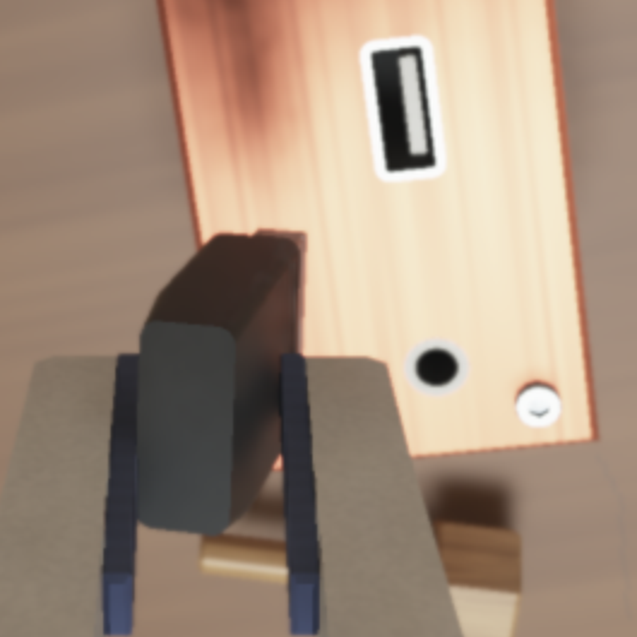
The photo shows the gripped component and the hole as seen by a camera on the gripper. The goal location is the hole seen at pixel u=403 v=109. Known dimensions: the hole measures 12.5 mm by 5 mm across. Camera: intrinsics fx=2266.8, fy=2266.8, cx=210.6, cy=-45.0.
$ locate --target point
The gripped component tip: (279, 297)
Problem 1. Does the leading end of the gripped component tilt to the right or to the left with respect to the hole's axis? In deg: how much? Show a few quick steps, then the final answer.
Leading end at (279, 297)
30 mm back along its center line: (202, 404)
If it were straight, that would be at (266, 486)
The difference has a component of 65.2 px to the left
At about 13.67 px/mm, that's 65.2 / 13.67 = 4.8 mm
Its rear end leans asin(4.8 / 30) = 9° that way, so its leading end points to the right
=> 9° right
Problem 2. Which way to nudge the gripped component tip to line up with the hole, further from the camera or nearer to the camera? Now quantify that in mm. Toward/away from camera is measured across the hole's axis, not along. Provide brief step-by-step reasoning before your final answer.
Leading end at (279, 297), hole at (403, 109)
Gap along the axis ≈ 19.0 mm
Pushed straight in, it lands at (286, 203)
Its miss has a component of 96.0 px further from the camera
Scale that way ≈ 9.9 px/mm
Offset = 96.0 / 9.9 = 9.7 mm
=> 9.7 mm nearer
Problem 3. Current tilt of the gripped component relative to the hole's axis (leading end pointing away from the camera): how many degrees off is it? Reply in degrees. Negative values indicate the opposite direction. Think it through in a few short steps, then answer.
Leading end at (279, 297)
30 mm back along its center line: (202, 404)
If it were straight, that would be at (266, 486)
The difference has a component of 72.8 px nearer to the camera
At about 12.02 px/mm, that's 72.8 / 12.02 = 6.1 mm
Its rear end leans asin(6.1 / 30) = 12° that way, so its leading end points further from the camera
=> 12
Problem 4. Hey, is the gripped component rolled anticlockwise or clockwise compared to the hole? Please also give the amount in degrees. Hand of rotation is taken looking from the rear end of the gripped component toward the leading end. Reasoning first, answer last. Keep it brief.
Across its leading end, its midline runs from (254, 294) to (305, 299)
Matched to the hole, that would run from (254, 298) to (305, 295)
So it's rolled about 8° clockwise
=> 8° clockwise
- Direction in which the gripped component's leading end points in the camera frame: [0.22, -0.12, 0.97]
